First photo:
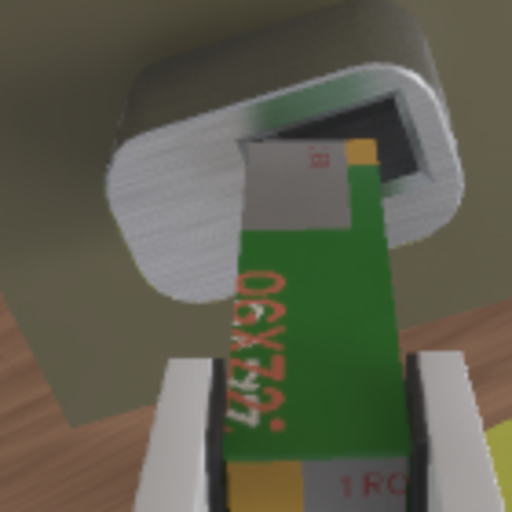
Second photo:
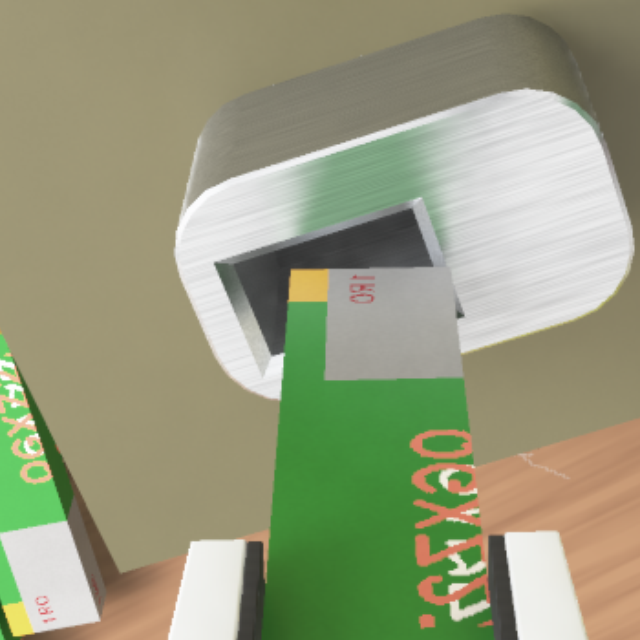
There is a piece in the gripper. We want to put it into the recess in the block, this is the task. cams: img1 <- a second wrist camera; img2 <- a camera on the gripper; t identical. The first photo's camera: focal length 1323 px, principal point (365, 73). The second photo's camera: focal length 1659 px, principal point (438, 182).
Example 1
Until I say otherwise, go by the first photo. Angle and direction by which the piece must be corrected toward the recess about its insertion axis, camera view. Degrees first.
18° counterclockwise
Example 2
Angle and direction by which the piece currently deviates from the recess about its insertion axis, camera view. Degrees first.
18° clockwise
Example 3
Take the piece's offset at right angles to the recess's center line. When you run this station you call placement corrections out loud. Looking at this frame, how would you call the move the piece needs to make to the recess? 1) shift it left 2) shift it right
2
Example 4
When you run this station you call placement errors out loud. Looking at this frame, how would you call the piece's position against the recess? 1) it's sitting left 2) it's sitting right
1
